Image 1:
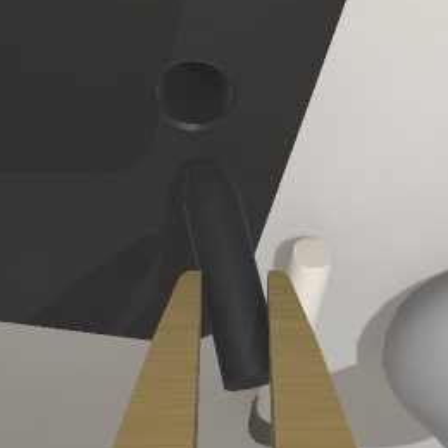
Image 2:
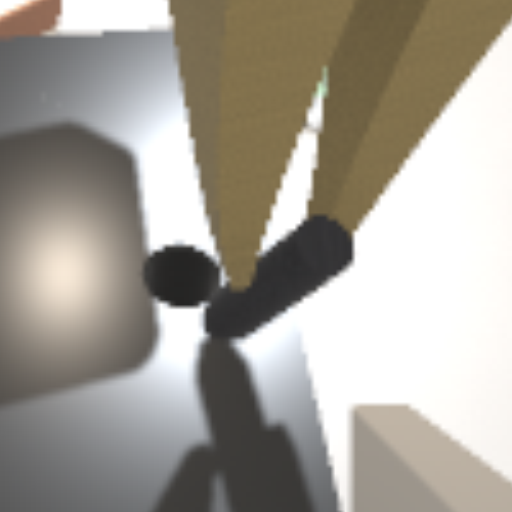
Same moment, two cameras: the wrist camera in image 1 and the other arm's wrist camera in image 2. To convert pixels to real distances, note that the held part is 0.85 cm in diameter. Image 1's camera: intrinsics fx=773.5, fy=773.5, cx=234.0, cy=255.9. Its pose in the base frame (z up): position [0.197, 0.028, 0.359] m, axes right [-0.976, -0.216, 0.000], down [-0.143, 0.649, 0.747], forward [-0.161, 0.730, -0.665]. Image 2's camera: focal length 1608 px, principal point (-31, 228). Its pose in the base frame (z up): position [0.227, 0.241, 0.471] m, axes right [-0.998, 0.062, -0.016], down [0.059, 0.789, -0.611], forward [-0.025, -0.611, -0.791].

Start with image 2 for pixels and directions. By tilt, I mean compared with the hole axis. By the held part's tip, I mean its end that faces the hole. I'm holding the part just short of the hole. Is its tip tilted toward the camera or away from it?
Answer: Away from the camera.
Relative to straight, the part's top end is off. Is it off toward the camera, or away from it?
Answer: toward
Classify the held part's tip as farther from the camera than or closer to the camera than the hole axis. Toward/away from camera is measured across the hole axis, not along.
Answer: closer
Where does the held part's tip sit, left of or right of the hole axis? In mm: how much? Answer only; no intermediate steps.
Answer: right, 6.6 mm
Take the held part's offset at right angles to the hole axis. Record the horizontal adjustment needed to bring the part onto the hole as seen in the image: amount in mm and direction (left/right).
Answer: 6.6 mm left
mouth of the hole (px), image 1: (194, 96)
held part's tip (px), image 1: (204, 169)
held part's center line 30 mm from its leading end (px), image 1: (248, 357)
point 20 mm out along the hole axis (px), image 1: (188, 193)
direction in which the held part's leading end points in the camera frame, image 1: [-0.22, -0.91, 0.37]
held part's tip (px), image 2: (218, 323)
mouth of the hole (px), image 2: (181, 275)
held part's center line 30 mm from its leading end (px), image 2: (313, 254)
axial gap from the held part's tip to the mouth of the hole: 2.7 mm
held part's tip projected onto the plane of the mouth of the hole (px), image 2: (216, 333)
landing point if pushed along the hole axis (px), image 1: (204, 158)
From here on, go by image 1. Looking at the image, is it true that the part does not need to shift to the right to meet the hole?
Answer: Yes
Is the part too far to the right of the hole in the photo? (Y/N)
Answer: Y
